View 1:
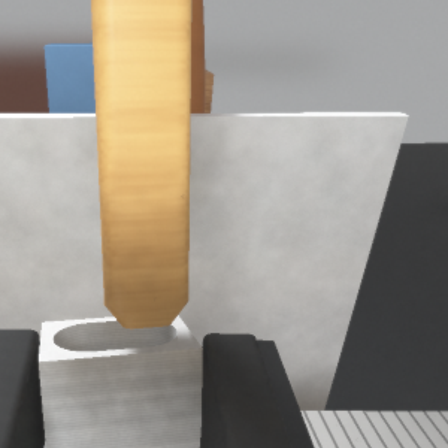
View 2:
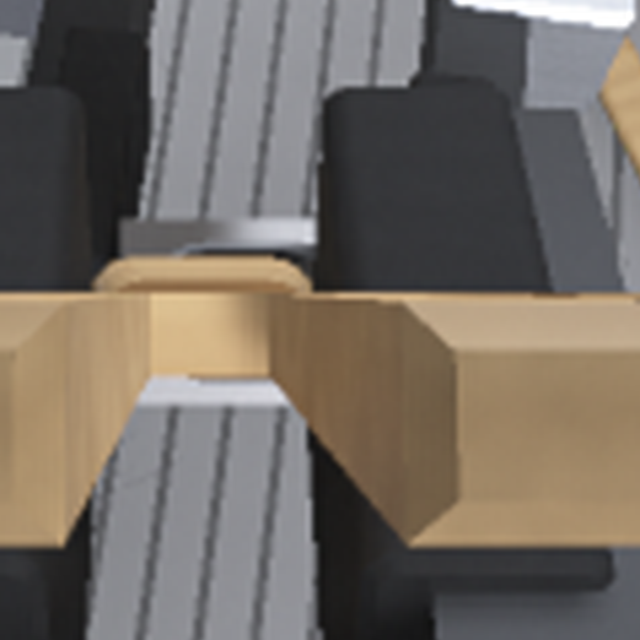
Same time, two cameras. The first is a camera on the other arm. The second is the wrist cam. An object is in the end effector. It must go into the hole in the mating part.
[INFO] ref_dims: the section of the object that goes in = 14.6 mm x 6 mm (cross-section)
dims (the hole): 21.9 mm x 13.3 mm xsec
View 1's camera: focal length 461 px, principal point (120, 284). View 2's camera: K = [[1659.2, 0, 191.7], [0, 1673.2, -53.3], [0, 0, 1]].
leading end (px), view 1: (146, 324)
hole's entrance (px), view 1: (115, 334)
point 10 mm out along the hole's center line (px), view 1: (113, 279)
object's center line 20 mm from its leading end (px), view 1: (145, 207)
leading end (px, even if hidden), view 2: (199, 299)
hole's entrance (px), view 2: (254, 311)
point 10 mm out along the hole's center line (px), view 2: (258, 313)
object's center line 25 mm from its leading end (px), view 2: (200, 302)
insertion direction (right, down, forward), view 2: [0.00, 0.20, 0.98]
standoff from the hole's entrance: 1.9 mm
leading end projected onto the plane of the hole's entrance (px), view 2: (199, 299)
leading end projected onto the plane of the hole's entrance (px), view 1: (147, 334)
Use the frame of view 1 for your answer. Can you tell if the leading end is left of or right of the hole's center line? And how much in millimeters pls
5.5 mm right
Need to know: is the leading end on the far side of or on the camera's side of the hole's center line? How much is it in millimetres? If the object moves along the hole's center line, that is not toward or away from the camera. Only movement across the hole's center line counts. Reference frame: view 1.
0.4 mm to the camera's side
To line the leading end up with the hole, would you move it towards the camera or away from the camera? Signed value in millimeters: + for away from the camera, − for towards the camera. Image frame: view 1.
+0.4
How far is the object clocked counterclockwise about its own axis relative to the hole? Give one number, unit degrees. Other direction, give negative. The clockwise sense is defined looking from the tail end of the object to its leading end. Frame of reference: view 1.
0
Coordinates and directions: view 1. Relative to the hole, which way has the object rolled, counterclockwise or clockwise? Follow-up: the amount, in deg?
0 deg
